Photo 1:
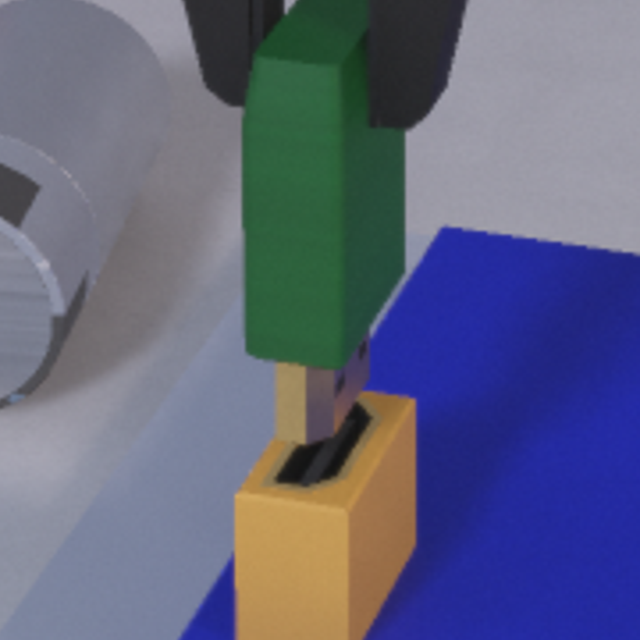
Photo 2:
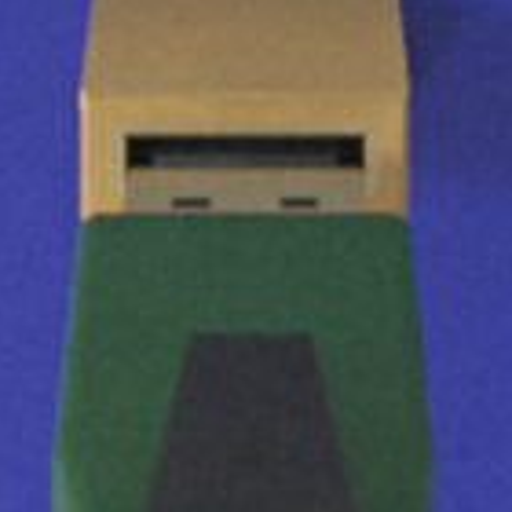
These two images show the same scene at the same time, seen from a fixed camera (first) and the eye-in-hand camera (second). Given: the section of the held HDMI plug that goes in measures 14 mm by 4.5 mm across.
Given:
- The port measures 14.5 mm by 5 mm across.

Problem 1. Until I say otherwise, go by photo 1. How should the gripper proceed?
It's lined up and straight, so guide it straight in.
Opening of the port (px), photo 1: (327, 443)
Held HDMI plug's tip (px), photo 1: (327, 405)
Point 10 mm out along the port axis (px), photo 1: (326, 344)
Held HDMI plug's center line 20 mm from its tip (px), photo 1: (325, 203)
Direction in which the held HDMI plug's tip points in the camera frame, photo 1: [-0.04, 0.92, 0.39]
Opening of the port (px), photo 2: (244, 171)
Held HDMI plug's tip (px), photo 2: (245, 202)
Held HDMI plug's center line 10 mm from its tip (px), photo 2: (245, 289)
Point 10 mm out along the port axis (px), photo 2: (244, 254)
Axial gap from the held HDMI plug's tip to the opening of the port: 3.8 mm
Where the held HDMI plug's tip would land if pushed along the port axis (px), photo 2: (245, 171)
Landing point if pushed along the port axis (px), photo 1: (327, 443)
